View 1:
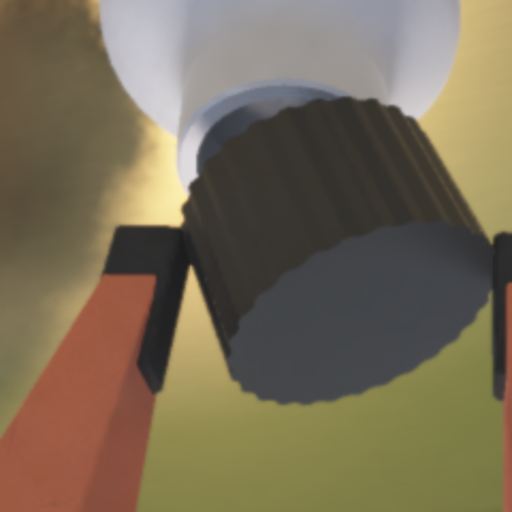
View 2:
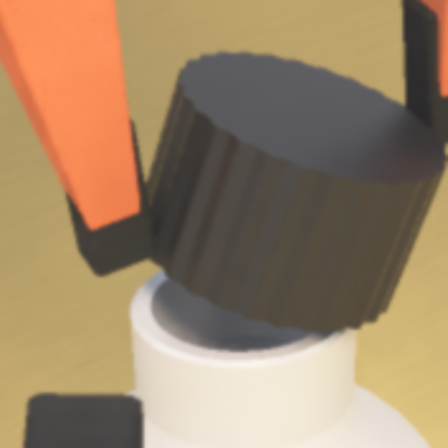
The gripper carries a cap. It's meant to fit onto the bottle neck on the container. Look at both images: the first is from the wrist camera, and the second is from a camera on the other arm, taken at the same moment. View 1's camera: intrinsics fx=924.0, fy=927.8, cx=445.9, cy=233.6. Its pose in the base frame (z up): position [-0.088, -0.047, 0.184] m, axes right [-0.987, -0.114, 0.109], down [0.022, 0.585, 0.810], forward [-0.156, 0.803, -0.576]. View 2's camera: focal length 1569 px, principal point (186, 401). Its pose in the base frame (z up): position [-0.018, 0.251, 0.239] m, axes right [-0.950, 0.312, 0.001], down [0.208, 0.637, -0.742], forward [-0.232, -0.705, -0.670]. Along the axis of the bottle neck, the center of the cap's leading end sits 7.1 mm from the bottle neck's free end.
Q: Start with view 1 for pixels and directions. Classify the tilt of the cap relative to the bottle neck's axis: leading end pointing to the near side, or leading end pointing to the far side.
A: near side
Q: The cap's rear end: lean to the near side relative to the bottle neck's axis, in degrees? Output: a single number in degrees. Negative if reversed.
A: -4
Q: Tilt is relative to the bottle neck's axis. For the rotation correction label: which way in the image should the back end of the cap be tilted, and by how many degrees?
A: Left, 18°
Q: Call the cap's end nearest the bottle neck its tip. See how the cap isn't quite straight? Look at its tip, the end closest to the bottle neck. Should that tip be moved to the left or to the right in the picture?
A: Right
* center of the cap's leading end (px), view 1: (311, 197)
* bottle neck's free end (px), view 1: (287, 169)
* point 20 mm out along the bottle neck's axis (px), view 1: (288, 260)
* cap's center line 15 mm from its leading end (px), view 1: (345, 269)
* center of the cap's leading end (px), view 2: (263, 257)
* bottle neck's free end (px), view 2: (242, 302)
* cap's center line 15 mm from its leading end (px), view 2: (294, 172)
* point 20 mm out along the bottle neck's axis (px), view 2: (239, 187)
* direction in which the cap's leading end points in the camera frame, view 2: [-0.28, 0.80, 0.53]
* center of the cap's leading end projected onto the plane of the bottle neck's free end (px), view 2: (264, 296)
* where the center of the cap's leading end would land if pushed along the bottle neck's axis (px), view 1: (310, 167)
